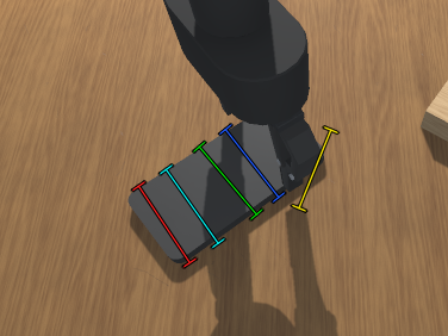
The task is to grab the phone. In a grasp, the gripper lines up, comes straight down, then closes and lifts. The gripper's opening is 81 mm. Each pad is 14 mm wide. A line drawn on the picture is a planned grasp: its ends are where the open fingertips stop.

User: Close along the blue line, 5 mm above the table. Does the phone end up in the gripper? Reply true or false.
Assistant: true
